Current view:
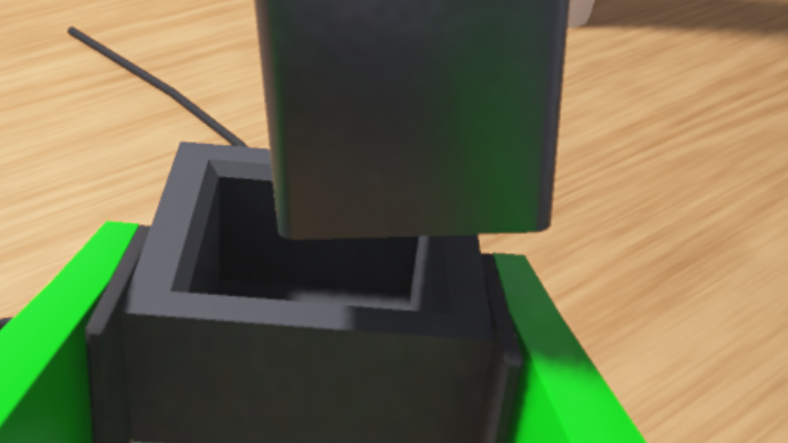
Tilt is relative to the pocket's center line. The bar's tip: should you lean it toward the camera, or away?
away
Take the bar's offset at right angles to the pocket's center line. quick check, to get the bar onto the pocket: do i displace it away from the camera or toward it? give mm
away from the camera, 8 mm
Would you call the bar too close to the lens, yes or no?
Yes
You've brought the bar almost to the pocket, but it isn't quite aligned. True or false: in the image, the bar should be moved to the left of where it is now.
True
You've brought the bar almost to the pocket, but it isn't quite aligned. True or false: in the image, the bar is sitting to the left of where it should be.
False
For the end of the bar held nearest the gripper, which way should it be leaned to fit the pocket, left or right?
right
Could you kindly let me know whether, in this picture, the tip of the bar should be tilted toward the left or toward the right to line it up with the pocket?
The tip should be tilted toward the left.
